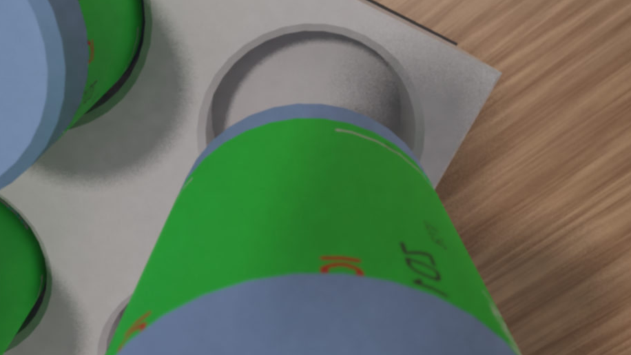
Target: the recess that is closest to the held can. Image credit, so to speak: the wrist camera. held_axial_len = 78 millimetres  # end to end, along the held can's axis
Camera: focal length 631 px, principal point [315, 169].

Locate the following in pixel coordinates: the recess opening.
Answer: [312, 139]

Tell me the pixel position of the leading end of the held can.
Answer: [307, 225]

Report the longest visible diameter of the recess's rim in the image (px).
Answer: 212 px

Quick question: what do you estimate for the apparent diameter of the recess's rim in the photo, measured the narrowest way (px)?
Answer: 201 px

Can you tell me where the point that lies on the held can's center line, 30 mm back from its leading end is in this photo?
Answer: [309, 310]

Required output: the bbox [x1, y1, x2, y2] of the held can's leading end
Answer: [189, 111, 423, 324]

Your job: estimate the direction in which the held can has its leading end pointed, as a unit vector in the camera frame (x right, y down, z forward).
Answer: [-0.02, -0.35, 0.94]

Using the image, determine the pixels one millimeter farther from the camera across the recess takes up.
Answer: 3.7

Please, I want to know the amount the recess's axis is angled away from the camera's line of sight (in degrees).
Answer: 18.2°

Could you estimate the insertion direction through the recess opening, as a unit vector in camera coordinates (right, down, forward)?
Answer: [-0.07, -0.35, 0.93]

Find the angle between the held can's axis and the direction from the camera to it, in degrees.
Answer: 25.7°

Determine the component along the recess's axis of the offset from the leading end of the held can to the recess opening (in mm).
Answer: 40.6 mm

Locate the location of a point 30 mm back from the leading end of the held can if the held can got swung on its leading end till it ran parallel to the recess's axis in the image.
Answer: [319, 309]

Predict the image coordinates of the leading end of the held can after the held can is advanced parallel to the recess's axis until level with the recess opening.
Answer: [297, 157]

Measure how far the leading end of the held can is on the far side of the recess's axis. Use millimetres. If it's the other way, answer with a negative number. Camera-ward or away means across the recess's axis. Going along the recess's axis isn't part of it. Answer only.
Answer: 4.0

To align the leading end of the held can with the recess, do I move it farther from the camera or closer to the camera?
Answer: closer
